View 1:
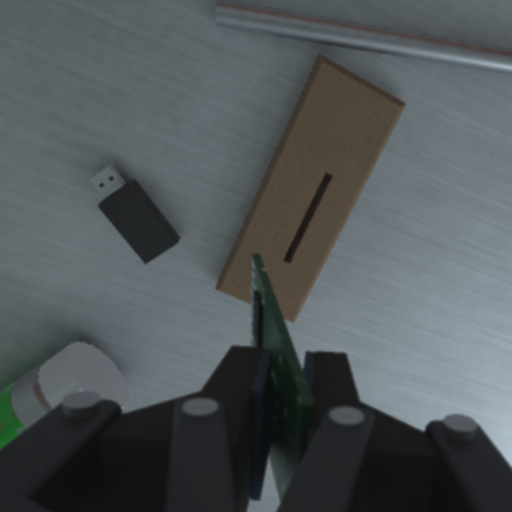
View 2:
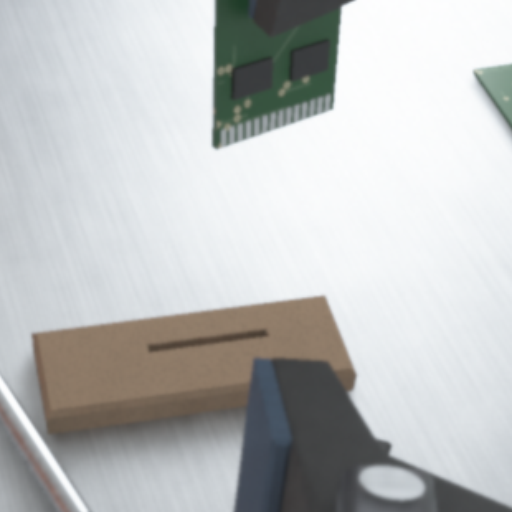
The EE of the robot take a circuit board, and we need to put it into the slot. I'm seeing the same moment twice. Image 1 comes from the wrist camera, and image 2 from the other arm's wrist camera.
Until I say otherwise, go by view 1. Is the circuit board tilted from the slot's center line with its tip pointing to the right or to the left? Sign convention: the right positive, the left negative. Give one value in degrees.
-10
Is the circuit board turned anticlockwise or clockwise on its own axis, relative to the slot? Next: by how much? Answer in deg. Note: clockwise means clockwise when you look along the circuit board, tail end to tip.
23 deg anticlockwise
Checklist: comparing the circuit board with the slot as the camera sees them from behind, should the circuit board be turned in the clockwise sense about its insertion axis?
Yes
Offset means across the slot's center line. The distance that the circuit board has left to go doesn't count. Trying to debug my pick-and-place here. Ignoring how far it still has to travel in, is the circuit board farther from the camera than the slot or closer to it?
Farther
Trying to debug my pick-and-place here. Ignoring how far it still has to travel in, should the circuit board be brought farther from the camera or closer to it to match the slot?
Closer
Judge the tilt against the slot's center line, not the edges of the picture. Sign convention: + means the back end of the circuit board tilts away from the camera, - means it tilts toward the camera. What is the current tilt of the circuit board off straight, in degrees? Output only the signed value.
+5
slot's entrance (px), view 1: (307, 219)
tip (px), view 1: (254, 319)
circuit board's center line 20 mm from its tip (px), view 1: (269, 371)
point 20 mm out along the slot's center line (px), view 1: (309, 237)
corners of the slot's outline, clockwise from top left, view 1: (325, 172), (332, 175), (289, 263), (282, 260)
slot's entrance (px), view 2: (208, 340)
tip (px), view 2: (274, 128)
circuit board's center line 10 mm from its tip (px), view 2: (276, 81)
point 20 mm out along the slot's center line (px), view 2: (212, 283)
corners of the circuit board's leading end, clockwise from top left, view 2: (211, 147), (329, 107), (334, 110), (216, 151)
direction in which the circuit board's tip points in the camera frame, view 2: [0.01, 0.78, 0.63]
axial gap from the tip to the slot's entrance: 73.0 mm
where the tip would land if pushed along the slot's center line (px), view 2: (247, 369)
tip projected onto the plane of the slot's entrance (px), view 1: (264, 224)
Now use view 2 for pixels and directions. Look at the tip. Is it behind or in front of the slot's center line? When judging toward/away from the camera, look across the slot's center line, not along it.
in front
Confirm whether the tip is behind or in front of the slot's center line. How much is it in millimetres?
8.3 mm in front
